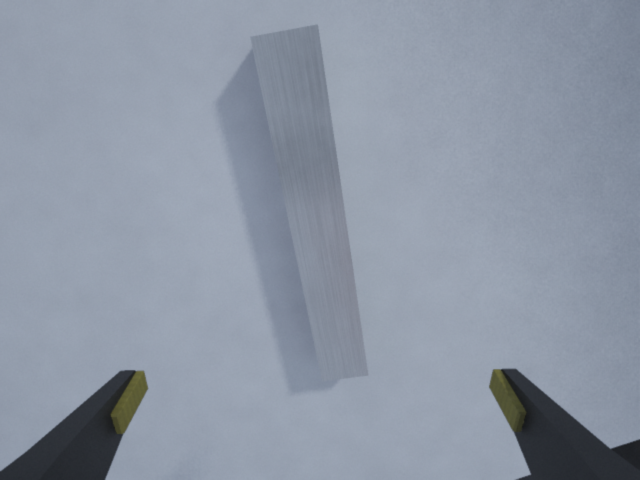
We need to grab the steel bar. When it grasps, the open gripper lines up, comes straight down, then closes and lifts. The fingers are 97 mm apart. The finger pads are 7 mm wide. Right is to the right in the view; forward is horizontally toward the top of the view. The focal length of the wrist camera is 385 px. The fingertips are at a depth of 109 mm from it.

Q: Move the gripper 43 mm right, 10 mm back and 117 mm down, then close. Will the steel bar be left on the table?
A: Yes.
